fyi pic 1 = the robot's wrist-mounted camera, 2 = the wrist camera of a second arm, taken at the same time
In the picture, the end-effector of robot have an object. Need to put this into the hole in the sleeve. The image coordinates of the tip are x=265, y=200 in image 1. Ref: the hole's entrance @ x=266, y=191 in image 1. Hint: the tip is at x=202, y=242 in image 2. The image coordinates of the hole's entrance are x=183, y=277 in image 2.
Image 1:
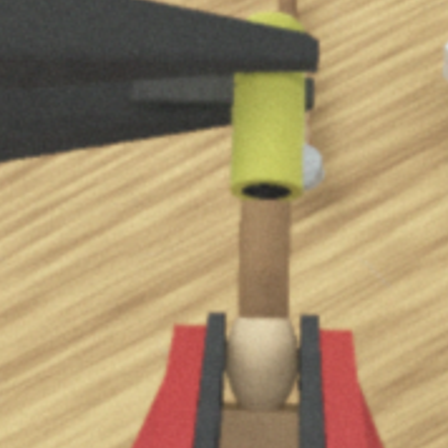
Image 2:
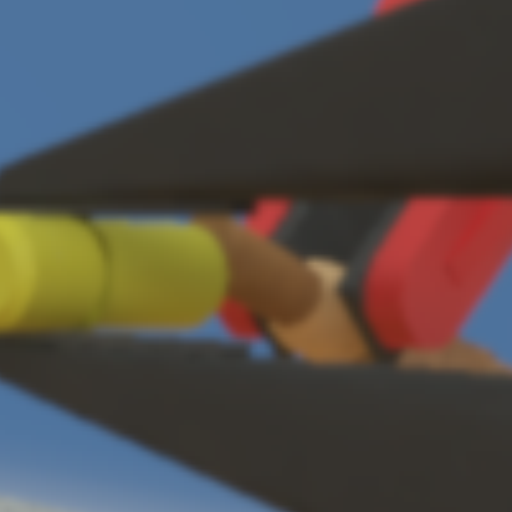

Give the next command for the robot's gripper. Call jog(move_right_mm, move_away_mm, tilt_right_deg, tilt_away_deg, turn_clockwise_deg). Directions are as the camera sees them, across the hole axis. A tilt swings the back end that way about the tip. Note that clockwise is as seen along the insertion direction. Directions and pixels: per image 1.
jog(0.1, 3.4, 0, -19, 0)
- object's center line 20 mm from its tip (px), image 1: x=262, y=356
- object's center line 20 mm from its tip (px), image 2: x=321, y=312
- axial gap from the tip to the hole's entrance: 2.4 mm
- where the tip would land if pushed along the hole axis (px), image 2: x=185, y=241
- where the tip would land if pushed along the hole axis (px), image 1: x=266, y=183
